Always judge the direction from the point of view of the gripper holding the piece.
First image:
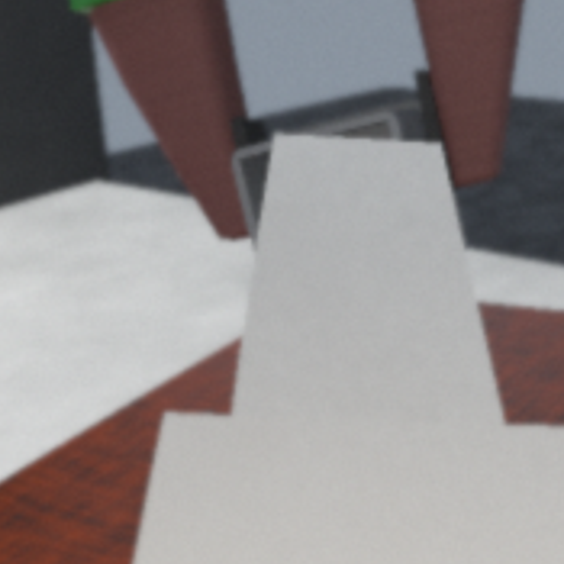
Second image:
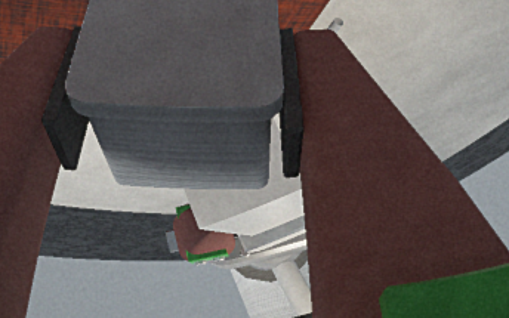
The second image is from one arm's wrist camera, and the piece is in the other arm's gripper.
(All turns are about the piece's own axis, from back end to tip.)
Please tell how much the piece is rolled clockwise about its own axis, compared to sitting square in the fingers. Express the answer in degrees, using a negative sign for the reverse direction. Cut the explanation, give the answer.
+7
